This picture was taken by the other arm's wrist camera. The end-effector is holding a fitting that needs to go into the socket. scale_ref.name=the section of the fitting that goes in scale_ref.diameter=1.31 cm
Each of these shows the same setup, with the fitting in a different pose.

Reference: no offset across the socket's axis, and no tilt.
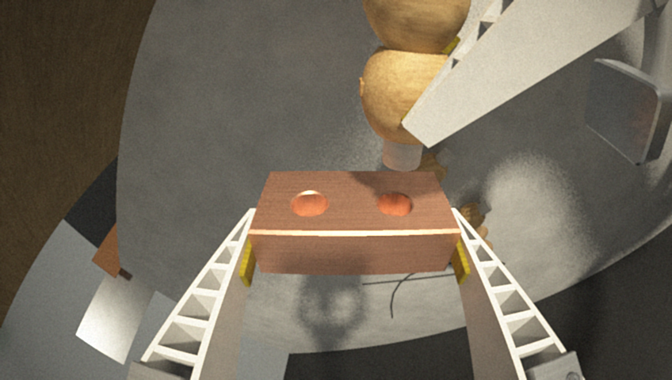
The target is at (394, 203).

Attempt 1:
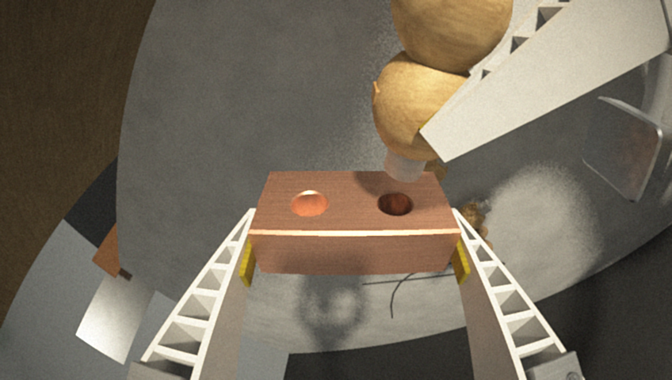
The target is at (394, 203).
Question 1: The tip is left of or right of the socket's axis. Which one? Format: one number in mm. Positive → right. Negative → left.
1

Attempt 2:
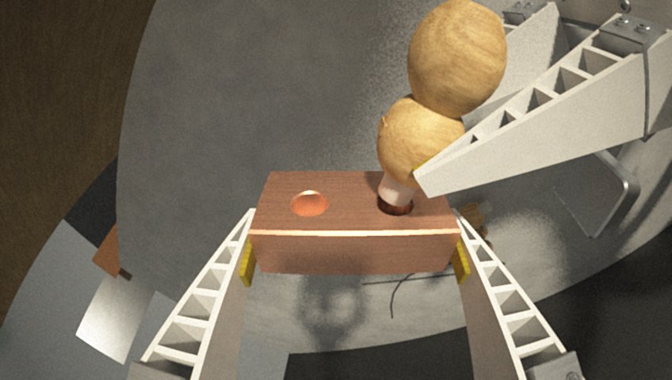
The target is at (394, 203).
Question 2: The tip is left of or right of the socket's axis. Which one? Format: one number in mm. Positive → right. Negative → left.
-1

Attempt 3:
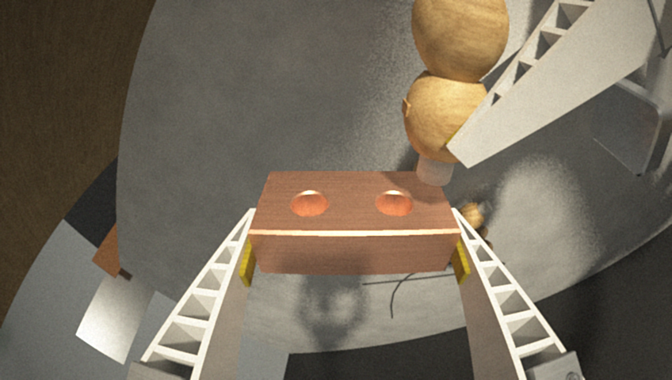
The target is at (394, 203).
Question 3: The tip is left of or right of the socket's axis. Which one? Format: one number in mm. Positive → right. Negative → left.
12

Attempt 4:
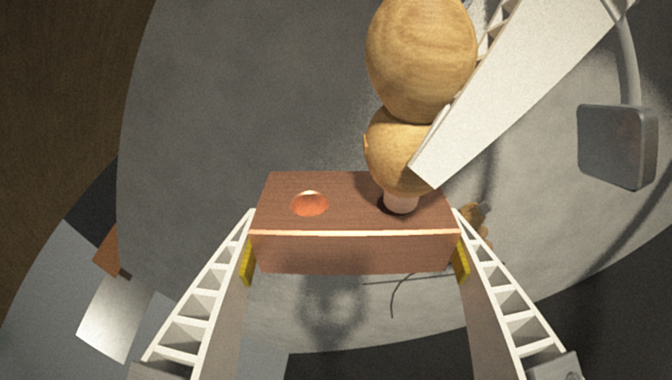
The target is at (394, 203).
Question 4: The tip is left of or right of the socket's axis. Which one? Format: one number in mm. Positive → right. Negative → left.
2

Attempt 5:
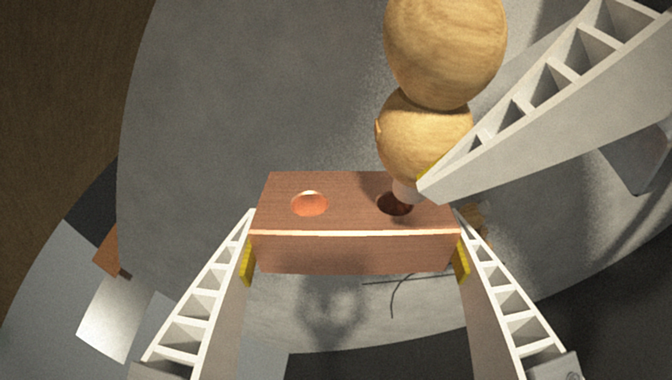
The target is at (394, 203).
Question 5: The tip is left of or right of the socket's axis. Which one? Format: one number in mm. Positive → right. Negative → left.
5

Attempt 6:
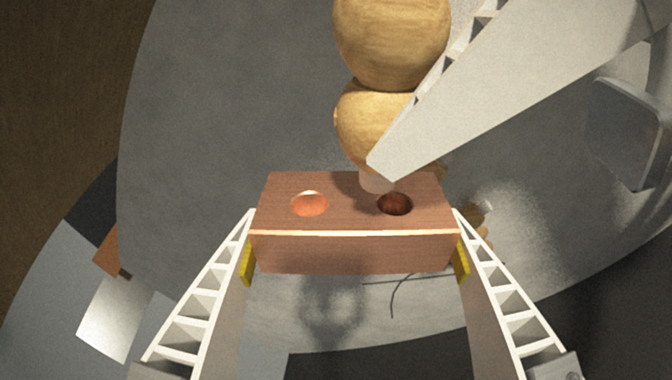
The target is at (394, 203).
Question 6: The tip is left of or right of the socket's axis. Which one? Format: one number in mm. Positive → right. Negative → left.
-7
